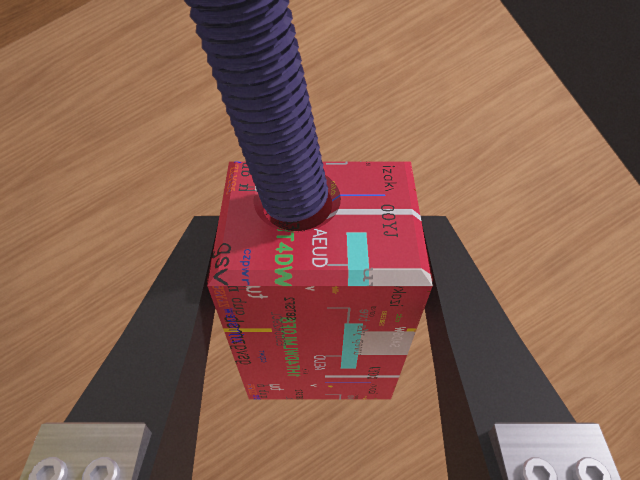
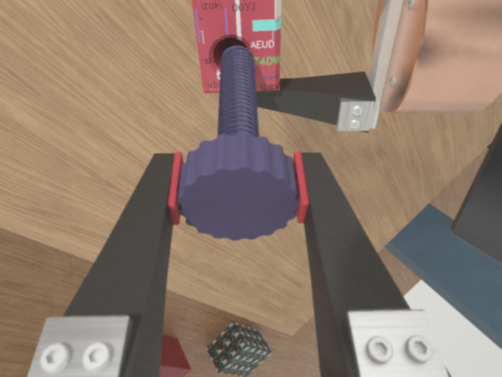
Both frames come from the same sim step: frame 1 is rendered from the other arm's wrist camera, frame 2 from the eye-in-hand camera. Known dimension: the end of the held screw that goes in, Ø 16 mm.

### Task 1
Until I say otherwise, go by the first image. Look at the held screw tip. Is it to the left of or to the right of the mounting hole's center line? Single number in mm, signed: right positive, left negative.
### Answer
-0.4

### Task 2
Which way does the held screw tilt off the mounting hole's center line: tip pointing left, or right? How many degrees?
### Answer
9° right

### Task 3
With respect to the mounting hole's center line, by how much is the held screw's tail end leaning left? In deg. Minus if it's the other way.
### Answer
+9

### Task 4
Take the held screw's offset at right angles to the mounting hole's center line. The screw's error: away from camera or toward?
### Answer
Toward the camera.

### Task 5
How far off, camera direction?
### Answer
2.9 mm too close to the camera.
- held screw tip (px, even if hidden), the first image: (295, 197)
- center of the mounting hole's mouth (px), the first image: (297, 198)
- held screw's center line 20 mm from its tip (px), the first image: (275, 130)
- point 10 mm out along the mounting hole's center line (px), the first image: (295, 168)
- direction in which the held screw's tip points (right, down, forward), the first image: [0.16, 0.60, 0.78]
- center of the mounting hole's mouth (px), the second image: (231, 57)
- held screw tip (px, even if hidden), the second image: (237, 60)
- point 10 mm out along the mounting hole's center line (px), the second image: (230, 66)
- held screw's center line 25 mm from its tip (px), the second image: (237, 93)
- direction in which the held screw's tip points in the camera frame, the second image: [-0.03, -0.77, 0.64]
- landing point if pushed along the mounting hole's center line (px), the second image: (237, 57)
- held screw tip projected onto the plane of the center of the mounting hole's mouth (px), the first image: (296, 207)

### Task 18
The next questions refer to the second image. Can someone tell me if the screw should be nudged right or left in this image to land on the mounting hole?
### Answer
It should be nudged left.

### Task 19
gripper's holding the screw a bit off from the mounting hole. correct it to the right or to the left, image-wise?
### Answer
to the left
